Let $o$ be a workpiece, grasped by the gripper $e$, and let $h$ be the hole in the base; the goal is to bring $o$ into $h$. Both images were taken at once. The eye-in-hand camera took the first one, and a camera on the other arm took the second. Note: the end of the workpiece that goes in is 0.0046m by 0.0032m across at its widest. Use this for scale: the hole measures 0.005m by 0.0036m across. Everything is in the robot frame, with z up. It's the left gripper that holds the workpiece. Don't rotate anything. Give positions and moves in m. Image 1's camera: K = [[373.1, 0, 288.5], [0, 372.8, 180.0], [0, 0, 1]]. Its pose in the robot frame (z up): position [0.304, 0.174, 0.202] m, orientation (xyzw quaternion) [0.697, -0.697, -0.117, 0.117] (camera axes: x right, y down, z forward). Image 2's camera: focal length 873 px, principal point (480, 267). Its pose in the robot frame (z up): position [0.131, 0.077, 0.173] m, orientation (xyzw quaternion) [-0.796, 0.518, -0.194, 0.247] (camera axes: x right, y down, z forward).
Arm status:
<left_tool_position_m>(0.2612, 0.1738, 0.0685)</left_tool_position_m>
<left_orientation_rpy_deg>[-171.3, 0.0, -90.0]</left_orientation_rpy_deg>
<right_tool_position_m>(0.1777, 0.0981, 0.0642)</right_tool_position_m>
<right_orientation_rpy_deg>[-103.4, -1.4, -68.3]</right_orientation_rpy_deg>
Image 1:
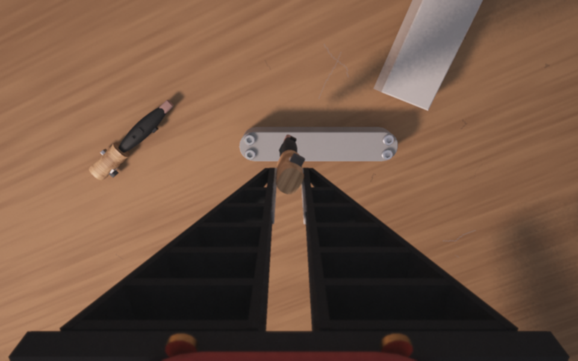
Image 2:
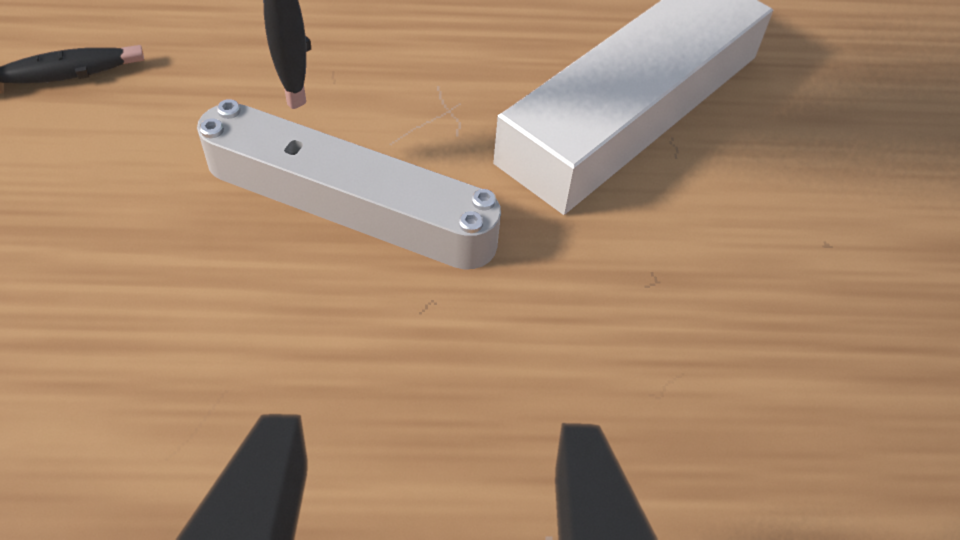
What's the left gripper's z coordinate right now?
0.0685
